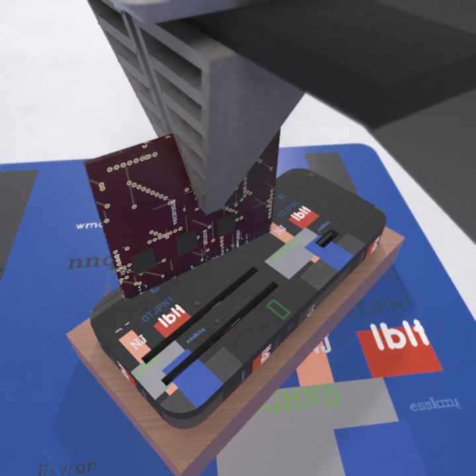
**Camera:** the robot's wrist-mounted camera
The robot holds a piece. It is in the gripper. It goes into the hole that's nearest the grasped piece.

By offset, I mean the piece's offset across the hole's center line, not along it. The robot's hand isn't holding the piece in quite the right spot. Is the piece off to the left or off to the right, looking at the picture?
It's off to the right.
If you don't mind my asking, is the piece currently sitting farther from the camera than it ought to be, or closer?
farther
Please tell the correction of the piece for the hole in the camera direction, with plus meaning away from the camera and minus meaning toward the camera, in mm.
-1.1 mm
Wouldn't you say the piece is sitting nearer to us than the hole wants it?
No
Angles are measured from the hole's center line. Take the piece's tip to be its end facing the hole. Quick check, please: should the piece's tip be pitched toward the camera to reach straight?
No
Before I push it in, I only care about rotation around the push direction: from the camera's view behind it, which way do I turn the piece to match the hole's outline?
Counterclockwise
